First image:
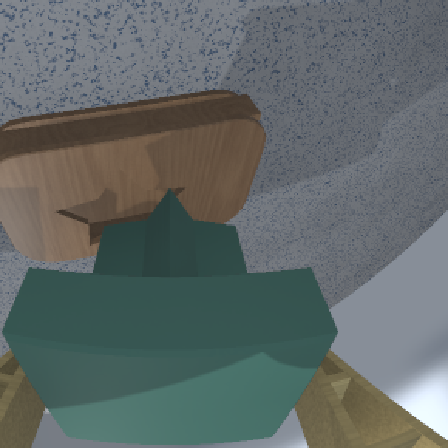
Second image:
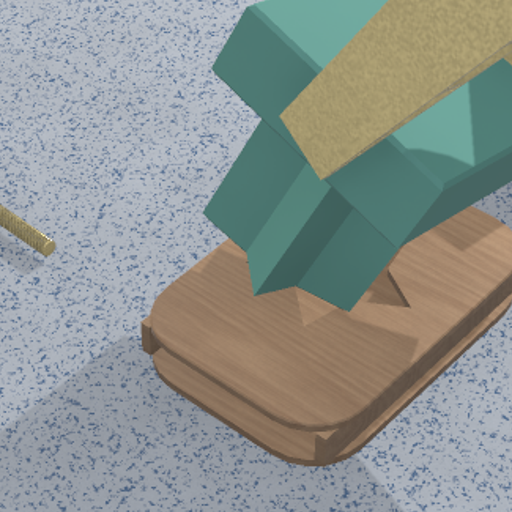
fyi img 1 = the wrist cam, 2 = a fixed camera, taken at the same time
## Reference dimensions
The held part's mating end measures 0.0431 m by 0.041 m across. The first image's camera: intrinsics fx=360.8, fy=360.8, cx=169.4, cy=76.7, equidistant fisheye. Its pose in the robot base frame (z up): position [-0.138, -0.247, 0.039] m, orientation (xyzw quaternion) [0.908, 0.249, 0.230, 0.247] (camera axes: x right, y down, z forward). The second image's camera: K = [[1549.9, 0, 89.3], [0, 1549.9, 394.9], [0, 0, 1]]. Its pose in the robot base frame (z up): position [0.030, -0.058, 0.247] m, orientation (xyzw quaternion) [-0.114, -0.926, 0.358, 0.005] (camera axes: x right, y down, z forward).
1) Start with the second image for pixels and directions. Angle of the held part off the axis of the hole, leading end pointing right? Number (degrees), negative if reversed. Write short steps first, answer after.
Leading end at (282, 251)
20 mm back along its center line: (322, 195)
If it were straight, that would be at (284, 189)
The difference has a component of 37.9 px right
At about 4.25 px/mm, that's 37.9 / 4.25 = 8.9 mm
Its tail end leans asin(8.9 / 20) = 26° that way, so its leading end points left
Answer: -26

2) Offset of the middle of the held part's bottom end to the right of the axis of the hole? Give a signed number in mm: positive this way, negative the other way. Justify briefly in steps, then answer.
Leading end at (282, 251), hole at (336, 266)
Gap along the axis ≈ 10.7 mm
Pushed straight in, it lands at (281, 282)
Its miss has a component of 54.2 px left
Scale that way ≈ 3.99 px/mm
Offset = 54.2 / 3.99 = 13.6 mm
Answer: -13.6

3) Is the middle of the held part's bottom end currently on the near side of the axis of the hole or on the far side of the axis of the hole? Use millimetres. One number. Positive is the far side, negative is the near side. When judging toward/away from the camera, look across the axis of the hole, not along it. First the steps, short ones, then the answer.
The second image: leading end at (282, 251), hole at (336, 266)
The first image: leading end at (169, 240), hole at (122, 212)
Let g be the gap along the axis, d the offset away from the second image's camera, and s the offset to the right in the second image
s ≈ -13.6 mm
In the second image it looks 3.0 mm out along the axis: 0.73 g + 0.69 d + 0.02 s = 3.0
In the first image it looks 12.7 mm across the axis (right is positive): -0.85 d - 0.53 s = 12.7
Solving: g = 10.6 mm, d = -6.5 mm
Answer: -6.5

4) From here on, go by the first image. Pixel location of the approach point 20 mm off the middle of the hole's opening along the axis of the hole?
(137, 264)

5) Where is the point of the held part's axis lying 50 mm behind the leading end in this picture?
(169, 370)

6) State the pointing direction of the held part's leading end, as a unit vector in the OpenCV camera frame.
[0.00, -0.27, 0.96]

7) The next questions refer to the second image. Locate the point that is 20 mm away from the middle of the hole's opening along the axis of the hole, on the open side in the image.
(340, 206)

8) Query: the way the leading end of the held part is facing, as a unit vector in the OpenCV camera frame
[-0.38, 0.60, 0.70]

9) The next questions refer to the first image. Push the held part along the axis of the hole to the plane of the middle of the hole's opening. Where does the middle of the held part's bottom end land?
(160, 215)

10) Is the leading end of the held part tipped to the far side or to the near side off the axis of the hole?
Far side
